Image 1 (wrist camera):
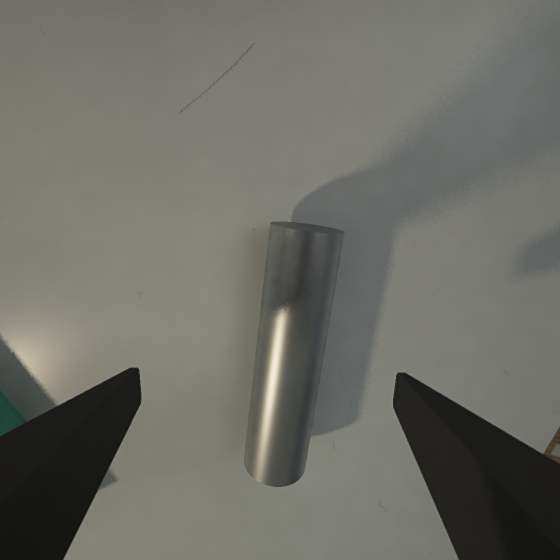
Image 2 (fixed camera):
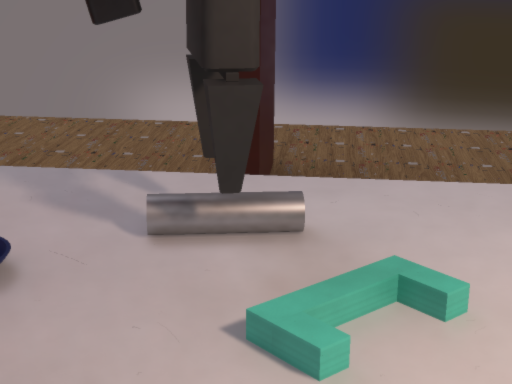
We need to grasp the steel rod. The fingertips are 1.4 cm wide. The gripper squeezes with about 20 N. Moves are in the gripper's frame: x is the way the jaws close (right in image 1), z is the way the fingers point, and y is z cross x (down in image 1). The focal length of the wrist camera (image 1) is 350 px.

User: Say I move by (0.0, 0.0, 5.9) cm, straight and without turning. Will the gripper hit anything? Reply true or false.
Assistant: true

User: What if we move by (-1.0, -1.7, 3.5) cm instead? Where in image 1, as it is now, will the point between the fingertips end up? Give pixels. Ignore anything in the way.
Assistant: (250, 312)

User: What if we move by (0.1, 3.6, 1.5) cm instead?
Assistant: (268, 438)

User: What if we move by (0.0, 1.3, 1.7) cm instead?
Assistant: (268, 391)
